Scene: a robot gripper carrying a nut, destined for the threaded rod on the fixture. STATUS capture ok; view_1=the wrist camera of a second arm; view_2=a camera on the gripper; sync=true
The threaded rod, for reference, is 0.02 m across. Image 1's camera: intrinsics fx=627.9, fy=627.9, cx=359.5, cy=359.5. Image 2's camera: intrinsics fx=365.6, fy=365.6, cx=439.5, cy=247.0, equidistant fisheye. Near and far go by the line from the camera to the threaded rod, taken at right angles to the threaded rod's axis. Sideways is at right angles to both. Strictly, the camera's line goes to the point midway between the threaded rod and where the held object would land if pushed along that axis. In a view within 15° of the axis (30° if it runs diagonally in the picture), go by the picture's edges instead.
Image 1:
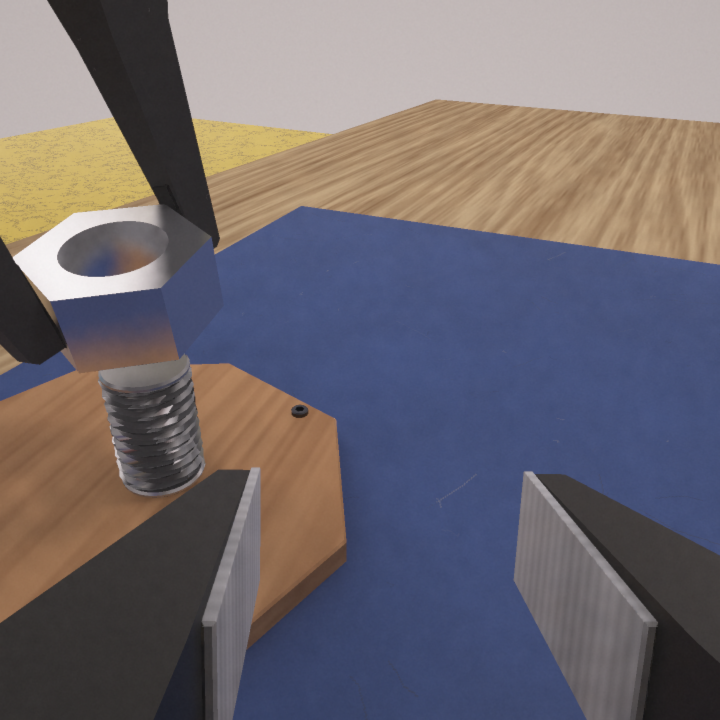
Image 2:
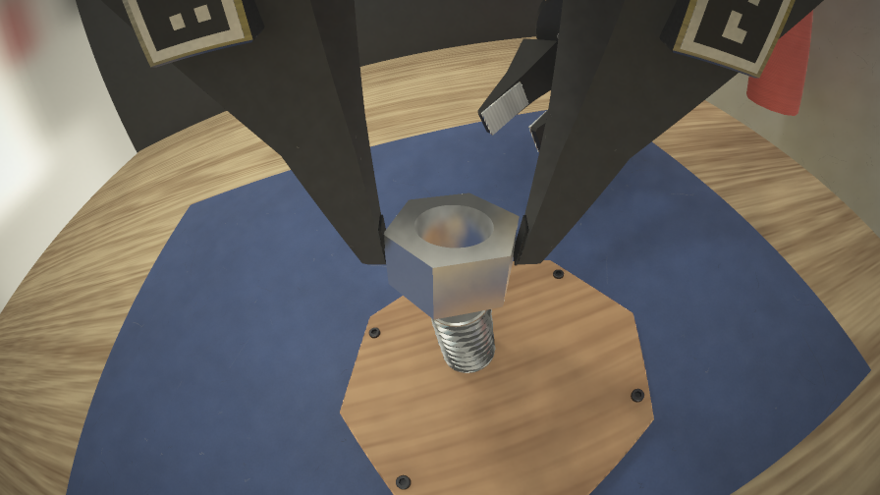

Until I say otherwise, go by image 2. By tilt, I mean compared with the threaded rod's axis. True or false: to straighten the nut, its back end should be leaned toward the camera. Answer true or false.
true
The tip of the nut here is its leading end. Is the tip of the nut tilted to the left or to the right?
The tip is tilted to the left.
